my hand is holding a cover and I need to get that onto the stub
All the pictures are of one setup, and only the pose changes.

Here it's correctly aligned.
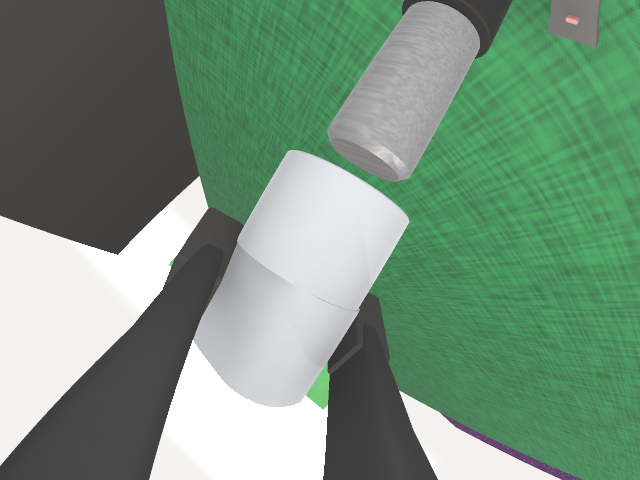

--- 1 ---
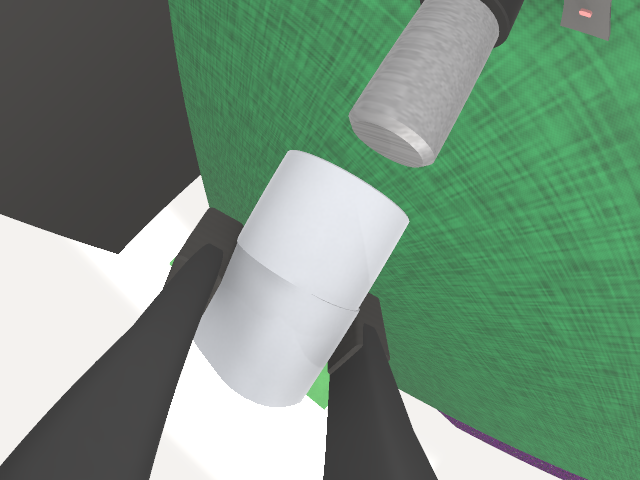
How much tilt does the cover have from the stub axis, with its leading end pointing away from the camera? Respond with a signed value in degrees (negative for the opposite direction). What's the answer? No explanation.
0
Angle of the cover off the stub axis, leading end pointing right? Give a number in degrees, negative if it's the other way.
0
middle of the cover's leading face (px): (348, 186)
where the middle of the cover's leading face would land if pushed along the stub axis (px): (374, 142)
